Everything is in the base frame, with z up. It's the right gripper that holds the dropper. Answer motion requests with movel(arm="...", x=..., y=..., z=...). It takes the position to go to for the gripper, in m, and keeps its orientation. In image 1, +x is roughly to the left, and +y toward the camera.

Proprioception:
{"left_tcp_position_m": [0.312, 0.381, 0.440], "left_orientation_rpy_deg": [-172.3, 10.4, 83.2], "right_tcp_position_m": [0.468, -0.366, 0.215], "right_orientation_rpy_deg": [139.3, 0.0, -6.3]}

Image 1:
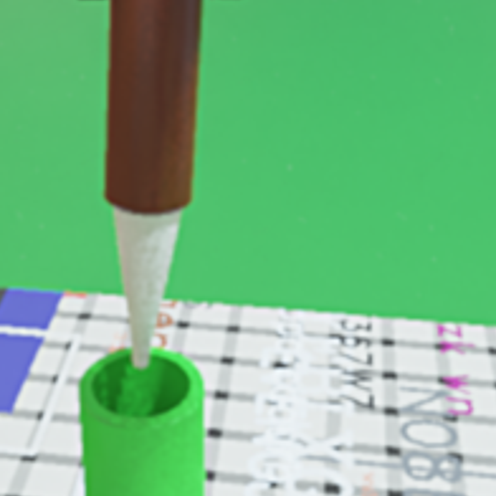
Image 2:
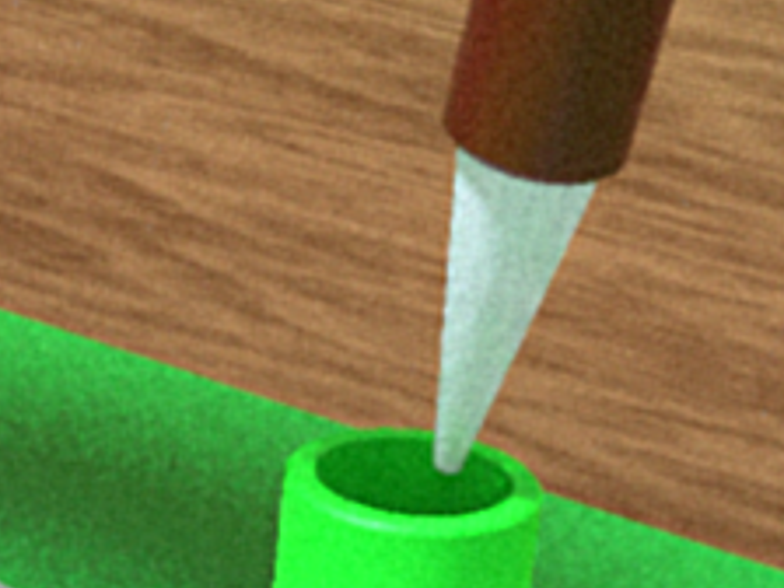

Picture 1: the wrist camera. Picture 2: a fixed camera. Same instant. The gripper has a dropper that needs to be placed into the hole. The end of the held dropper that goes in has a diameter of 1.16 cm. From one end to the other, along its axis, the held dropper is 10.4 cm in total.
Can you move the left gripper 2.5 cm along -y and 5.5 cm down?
movel(arm="left", x=0.312, y=0.356, z=0.385)
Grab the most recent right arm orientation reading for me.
[139.3, 0.0, -6.3]
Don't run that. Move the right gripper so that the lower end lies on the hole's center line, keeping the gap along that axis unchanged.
movel(arm="right", x=0.468, y=-0.363, z=0.215)
